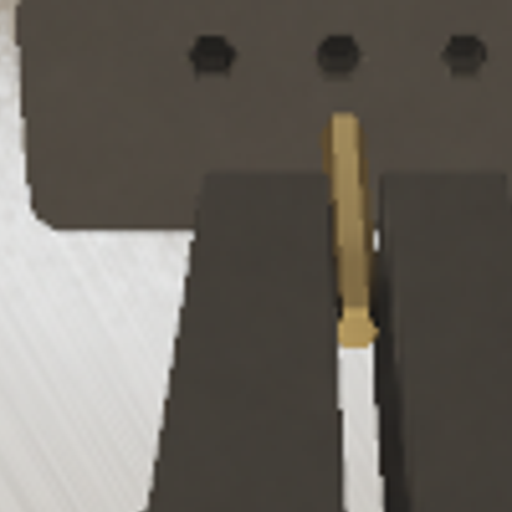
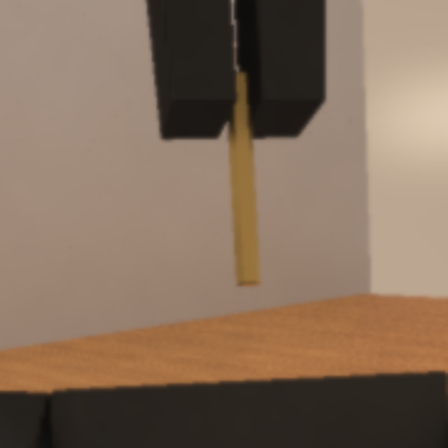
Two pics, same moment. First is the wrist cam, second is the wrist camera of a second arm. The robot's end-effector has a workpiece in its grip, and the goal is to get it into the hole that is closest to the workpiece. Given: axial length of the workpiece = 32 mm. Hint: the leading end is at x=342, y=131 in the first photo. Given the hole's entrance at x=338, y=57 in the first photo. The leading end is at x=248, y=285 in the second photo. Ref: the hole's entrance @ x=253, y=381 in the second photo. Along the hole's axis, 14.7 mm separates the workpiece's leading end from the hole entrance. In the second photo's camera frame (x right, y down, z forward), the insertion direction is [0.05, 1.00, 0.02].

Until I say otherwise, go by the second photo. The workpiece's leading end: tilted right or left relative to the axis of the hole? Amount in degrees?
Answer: Right, 0.1°
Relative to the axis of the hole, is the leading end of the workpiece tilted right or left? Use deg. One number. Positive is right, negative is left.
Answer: 0.1
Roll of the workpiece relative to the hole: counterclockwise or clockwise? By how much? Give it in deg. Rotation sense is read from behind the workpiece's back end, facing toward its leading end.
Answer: Can't tell exactly from this view: somewhere between 23.0° clockwise and 9.0° counterclockwise. A closer look or another angle would help.
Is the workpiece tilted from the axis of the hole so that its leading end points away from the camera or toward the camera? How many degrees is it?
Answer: 0.0°
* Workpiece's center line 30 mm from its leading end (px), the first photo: x=354, y=319
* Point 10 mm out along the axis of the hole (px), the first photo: x=341, y=106
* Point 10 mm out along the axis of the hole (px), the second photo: x=250, y=316
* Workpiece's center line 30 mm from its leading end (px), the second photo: x=237, y=86
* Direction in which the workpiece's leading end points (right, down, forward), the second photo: [0.06, 1.00, 0.02]
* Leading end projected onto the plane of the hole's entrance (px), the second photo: x=253, y=381
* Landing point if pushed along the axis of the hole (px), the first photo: x=338, y=58
